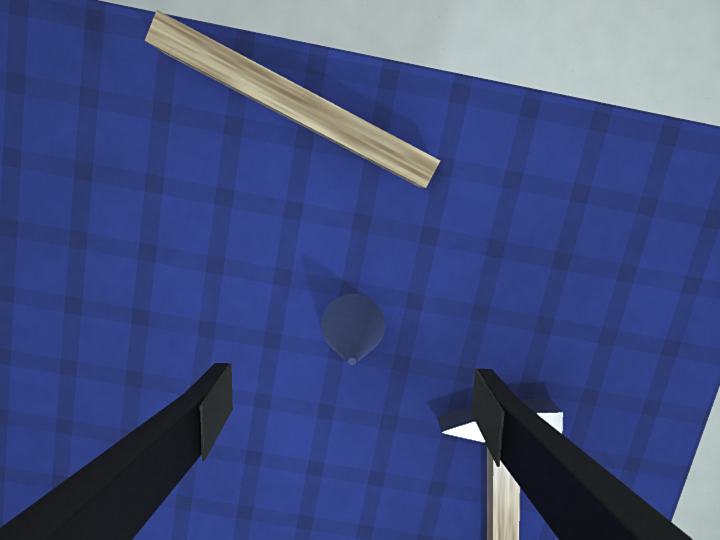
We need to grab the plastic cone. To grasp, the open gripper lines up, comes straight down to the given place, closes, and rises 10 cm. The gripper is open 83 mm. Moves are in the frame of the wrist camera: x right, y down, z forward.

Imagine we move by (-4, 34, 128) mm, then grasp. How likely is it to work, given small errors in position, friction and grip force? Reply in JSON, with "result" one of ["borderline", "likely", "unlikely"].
{"result": "unlikely"}

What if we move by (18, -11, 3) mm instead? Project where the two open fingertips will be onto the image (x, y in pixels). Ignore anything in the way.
(284, 353) and (520, 358)

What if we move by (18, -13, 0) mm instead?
(283, 349) and (524, 354)

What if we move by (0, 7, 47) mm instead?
(261, 376) and (447, 380)

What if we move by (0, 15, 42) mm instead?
(258, 397) and (449, 401)
